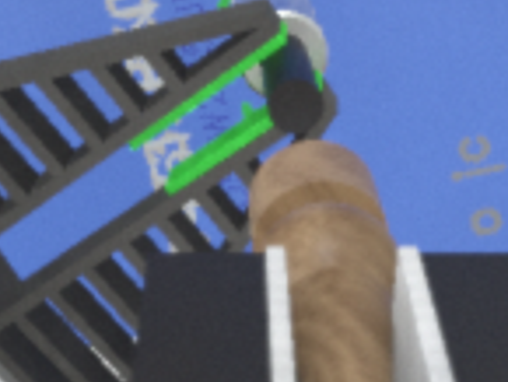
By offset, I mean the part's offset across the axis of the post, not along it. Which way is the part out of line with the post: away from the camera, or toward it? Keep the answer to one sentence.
It is out of line away from the camera.

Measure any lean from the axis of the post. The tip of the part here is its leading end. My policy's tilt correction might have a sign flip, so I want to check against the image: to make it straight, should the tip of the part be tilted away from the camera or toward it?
The tip should be tilted away from the camera.

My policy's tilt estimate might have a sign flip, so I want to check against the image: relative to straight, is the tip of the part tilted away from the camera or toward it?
The tip is tilted toward the camera.
